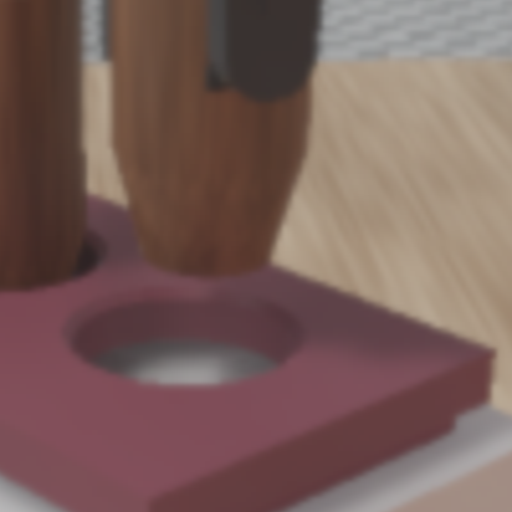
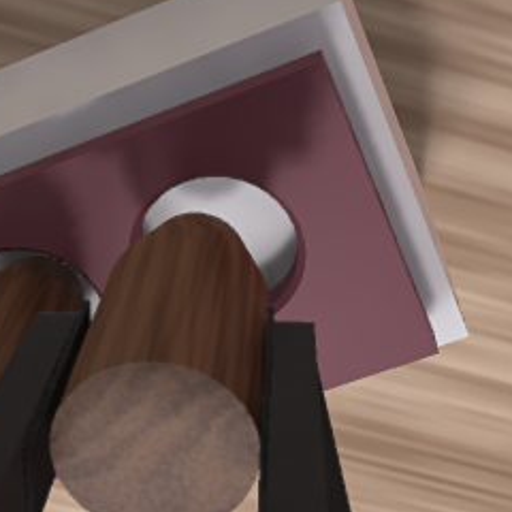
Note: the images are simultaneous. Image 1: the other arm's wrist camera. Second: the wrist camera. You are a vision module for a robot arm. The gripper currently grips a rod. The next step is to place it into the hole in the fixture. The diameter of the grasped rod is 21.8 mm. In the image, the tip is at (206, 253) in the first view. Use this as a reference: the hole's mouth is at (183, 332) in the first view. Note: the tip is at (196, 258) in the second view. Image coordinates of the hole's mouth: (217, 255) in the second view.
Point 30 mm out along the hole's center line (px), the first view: (188, 72)
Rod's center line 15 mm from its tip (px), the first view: (210, 124)
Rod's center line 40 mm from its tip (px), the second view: (161, 424)
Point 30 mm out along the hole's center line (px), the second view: (199, 361)
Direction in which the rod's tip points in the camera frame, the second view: [0.02, -0.38, 0.92]
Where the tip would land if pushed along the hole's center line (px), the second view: (201, 234)
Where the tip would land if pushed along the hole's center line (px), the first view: (204, 320)
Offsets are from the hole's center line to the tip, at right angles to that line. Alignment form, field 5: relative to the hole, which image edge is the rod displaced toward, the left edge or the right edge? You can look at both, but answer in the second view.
Left edge
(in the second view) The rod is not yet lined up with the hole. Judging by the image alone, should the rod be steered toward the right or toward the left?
Toward the right
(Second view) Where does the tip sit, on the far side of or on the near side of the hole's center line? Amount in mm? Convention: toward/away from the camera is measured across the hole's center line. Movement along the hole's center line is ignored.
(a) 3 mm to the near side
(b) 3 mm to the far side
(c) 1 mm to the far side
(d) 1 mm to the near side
a
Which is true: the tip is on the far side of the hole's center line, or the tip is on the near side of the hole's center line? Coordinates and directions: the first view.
Far side
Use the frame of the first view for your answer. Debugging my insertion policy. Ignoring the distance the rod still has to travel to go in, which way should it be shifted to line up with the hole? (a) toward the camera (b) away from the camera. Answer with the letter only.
a
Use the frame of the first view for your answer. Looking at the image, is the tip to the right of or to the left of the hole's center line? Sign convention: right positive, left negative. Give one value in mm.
+2
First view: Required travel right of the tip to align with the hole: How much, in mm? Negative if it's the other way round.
-2
